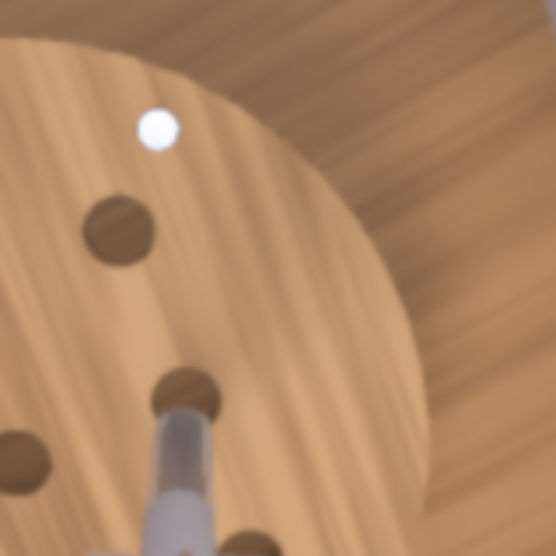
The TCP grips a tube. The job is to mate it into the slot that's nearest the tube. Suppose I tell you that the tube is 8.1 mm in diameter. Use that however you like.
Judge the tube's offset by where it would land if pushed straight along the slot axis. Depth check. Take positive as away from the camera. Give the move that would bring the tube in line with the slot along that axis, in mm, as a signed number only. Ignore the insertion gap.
-2.8
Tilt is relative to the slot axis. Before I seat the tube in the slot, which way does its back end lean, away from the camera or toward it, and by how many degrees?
Away from the camera, by 2 degrees.
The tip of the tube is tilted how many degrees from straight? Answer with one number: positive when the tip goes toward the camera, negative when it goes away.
+2°
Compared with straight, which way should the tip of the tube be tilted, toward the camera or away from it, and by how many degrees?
Away from the camera, 2°
